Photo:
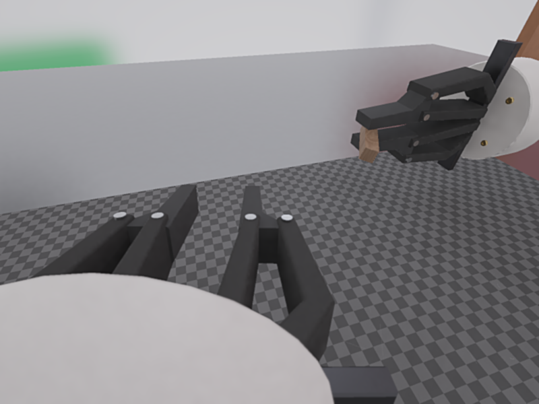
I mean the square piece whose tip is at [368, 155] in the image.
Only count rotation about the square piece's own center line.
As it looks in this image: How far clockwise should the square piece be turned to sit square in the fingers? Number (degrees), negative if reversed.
-12.9

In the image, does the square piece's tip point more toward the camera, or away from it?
Toward
